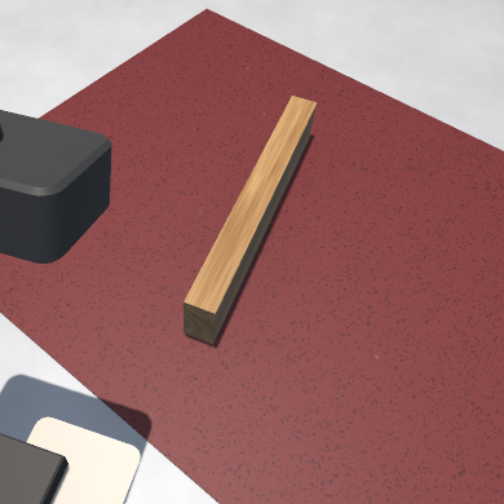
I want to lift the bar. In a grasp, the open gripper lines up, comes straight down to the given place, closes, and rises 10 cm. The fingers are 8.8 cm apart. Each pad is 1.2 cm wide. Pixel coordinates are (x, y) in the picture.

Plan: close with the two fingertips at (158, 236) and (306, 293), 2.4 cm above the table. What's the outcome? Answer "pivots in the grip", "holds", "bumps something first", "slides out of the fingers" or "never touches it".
holds
